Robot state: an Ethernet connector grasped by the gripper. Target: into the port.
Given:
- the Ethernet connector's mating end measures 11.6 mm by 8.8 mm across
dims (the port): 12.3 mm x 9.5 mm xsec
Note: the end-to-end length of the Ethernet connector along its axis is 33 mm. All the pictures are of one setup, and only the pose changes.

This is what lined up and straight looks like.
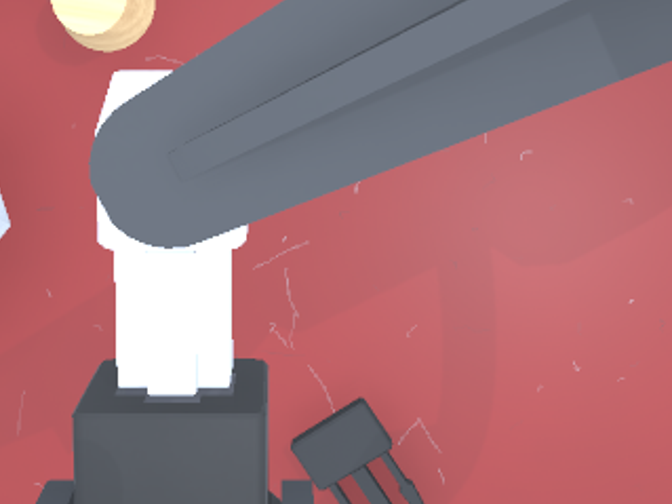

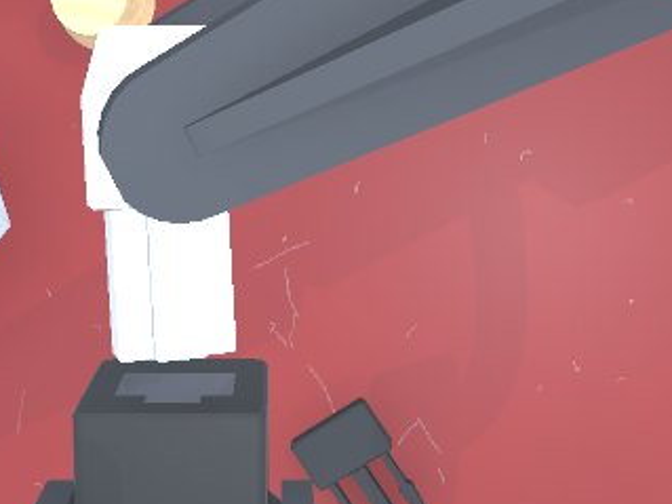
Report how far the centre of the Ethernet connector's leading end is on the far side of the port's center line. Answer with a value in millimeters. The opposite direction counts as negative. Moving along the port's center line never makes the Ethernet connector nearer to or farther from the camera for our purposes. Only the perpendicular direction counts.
-5.2
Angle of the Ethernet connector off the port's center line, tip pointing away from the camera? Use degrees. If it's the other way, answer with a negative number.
-9

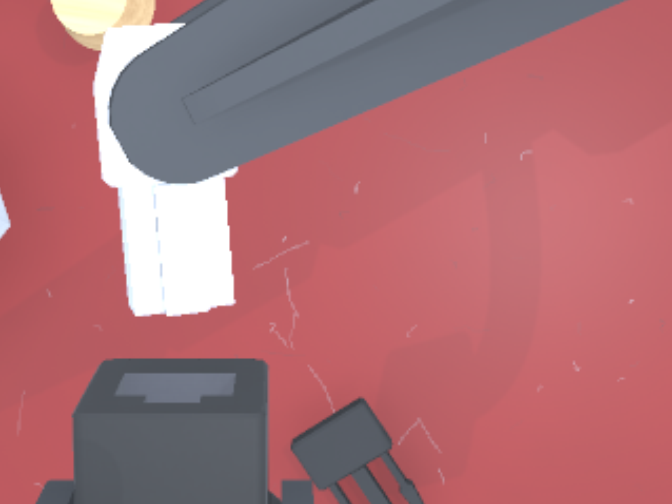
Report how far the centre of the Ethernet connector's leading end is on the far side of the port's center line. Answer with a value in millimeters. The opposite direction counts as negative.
12.8
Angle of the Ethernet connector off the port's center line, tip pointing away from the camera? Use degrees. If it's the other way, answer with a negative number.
-3

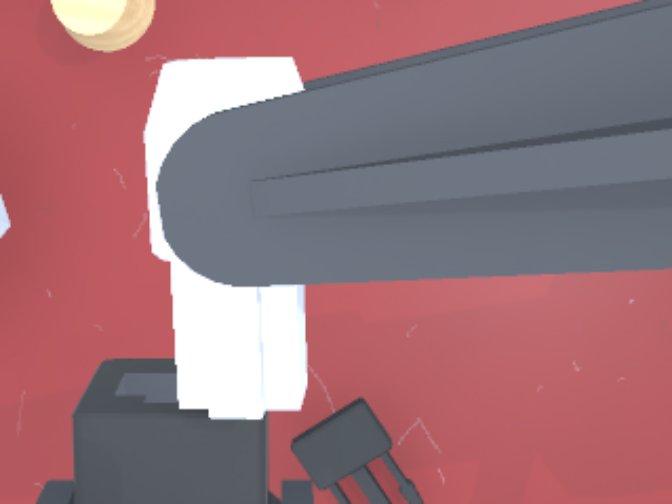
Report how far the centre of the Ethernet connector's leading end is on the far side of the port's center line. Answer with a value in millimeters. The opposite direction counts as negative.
-10.7
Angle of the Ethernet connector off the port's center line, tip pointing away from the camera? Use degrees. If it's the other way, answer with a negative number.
2
